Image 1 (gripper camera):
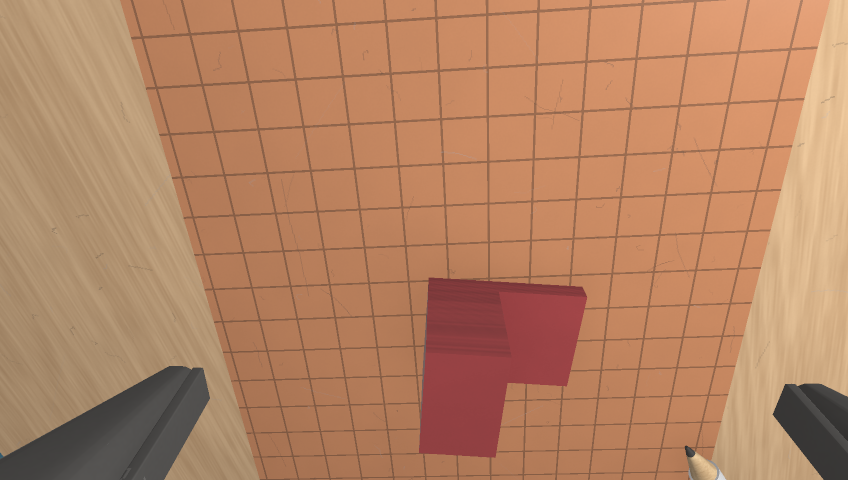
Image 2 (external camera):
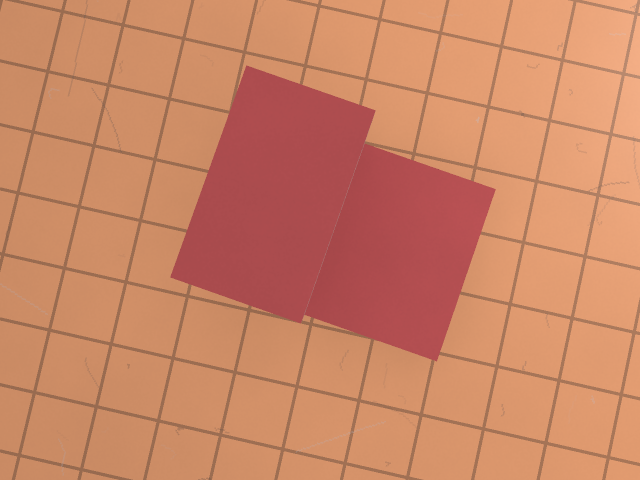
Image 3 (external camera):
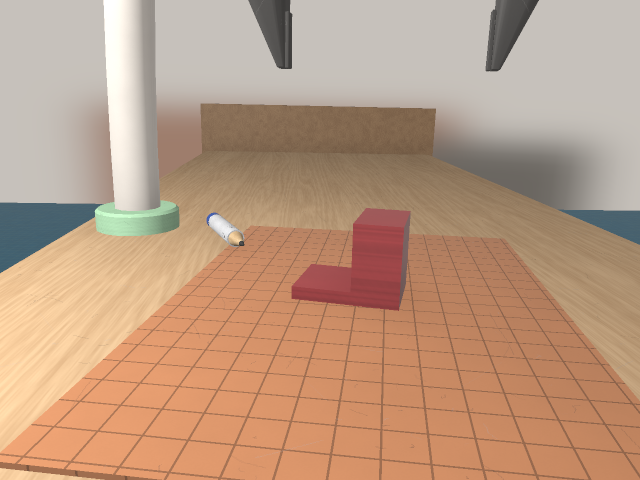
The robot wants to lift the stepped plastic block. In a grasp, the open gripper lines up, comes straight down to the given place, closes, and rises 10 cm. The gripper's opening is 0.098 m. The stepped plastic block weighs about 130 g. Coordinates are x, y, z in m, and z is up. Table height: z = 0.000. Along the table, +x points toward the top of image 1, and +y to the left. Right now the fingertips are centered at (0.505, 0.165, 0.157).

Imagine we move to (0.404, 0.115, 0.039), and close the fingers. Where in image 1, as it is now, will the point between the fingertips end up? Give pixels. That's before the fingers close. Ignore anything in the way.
(562, 381)

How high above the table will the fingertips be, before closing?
0.039 m

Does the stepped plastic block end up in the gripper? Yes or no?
No

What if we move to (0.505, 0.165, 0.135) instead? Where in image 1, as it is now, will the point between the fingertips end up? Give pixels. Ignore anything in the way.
(480, 318)

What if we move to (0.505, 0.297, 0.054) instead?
(97, 182)

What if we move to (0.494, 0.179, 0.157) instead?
(409, 436)

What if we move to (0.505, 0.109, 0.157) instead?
(824, 396)

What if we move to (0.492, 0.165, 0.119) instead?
(473, 324)

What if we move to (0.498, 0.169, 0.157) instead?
(464, 423)
